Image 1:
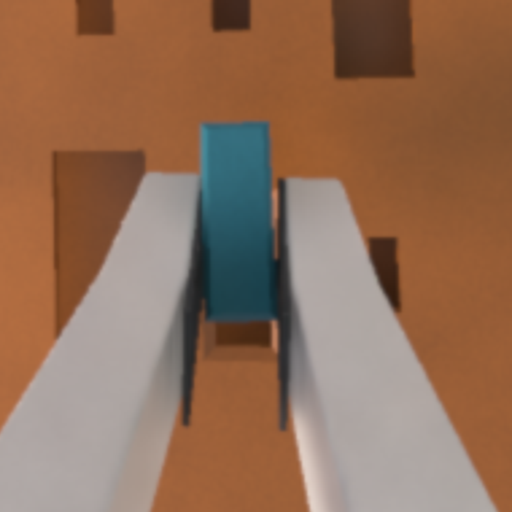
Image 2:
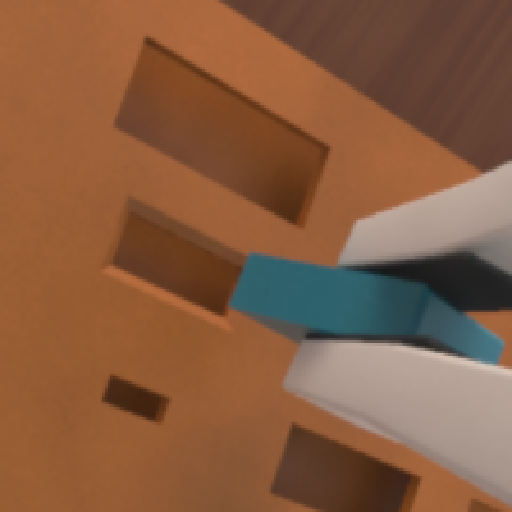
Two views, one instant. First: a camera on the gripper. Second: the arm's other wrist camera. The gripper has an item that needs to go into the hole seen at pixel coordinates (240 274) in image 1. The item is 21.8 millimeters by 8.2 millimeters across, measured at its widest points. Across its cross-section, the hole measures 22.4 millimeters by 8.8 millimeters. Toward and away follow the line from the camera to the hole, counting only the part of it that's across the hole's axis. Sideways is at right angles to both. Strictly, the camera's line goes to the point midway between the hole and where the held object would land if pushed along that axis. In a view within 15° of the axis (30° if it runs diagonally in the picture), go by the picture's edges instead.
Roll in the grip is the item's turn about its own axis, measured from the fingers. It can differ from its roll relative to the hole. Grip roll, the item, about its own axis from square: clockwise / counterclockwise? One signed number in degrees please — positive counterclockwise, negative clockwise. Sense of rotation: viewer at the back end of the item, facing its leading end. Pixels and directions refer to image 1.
3.7

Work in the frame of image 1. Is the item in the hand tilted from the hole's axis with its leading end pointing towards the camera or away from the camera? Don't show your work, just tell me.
away

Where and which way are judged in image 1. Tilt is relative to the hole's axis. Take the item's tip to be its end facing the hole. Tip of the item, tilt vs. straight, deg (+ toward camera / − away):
-15.8°

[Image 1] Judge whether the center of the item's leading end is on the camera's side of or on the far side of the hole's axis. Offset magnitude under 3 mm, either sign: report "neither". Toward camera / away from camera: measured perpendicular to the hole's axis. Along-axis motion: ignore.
camera's side
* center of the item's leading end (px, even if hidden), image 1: [243, 226]
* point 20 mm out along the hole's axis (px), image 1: [225, 318]
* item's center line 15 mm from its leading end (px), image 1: [240, 222]
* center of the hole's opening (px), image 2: [183, 266]
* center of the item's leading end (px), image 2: [279, 304]
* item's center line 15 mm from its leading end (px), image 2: [363, 323]
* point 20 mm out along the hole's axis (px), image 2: [258, 262]
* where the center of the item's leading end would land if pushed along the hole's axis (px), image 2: [230, 303]
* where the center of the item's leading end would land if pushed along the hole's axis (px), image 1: [251, 205]
